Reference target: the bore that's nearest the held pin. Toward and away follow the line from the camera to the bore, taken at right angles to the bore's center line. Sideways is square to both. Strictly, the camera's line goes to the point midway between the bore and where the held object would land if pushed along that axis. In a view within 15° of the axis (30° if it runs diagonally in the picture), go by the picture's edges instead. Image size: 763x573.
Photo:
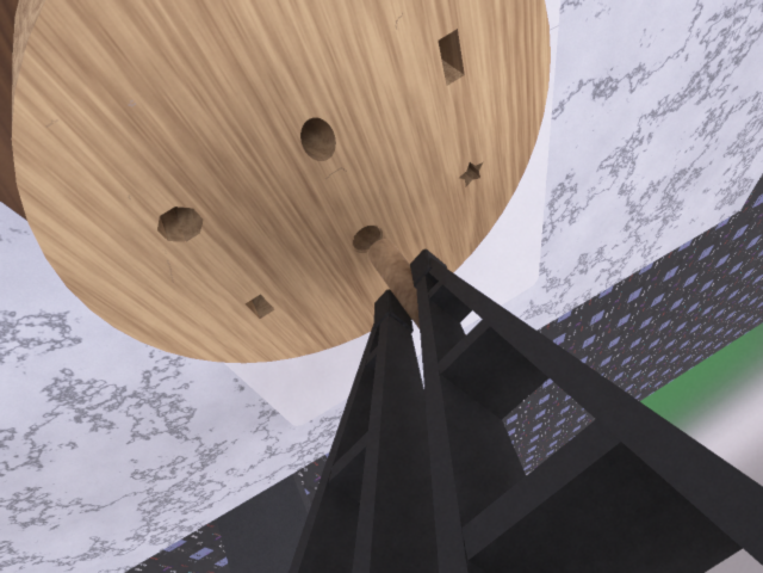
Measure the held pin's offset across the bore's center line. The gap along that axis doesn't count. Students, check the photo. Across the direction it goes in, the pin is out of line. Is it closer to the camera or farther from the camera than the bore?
Farther

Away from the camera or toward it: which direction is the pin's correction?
Toward the camera.

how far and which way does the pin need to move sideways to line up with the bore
1 mm left

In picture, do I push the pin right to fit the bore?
No

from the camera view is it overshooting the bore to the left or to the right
to the right
